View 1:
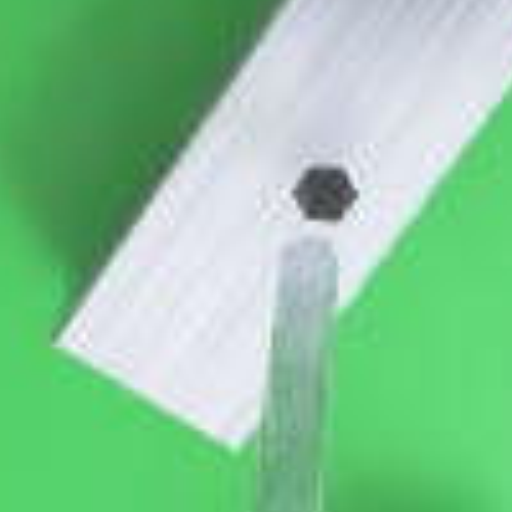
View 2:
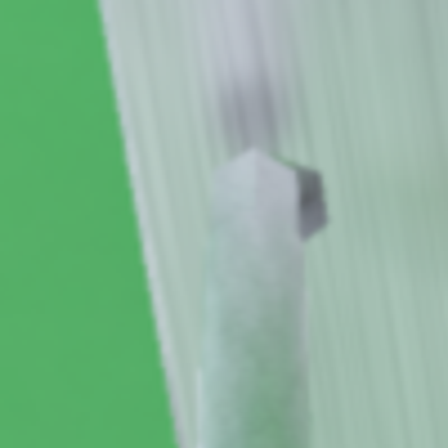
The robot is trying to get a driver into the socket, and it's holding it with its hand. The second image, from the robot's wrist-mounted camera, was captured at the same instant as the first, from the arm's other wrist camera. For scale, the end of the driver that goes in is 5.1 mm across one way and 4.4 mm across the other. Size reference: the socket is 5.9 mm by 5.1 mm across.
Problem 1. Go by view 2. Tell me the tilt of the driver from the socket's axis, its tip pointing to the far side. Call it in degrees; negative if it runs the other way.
0

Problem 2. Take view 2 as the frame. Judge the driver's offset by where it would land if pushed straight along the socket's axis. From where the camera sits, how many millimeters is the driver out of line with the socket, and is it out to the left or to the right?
1.3 mm, to the left

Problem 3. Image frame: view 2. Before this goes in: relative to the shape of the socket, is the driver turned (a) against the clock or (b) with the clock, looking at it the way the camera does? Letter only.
b

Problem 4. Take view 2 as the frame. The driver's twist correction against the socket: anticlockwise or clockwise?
The twist correction is anticlockwise.

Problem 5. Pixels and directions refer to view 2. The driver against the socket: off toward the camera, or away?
toward the camera

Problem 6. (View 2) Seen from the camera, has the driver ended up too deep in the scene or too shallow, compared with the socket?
Too shallow
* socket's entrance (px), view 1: [325, 194]
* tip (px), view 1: [310, 258]
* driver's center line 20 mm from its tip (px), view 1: [300, 365]
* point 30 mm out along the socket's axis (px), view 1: [310, 350]
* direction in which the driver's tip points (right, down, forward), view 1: [0.07, -0.55, 0.83]
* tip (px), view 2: [254, 192]
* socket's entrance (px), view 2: [279, 204]
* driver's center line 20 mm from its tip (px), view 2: [254, 327]
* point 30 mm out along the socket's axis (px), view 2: [283, 411]
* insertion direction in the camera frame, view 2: [0.00, -0.41, 0.91]
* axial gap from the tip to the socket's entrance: 6.5 mm
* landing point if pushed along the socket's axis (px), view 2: [253, 153]
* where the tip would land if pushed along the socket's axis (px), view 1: [313, 226]
